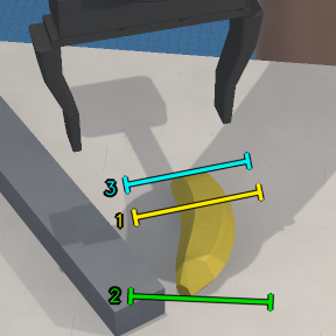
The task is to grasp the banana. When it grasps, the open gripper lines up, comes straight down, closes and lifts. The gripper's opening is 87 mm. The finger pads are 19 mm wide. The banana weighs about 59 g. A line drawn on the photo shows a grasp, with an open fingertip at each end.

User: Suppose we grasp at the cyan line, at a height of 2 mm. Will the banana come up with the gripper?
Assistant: No
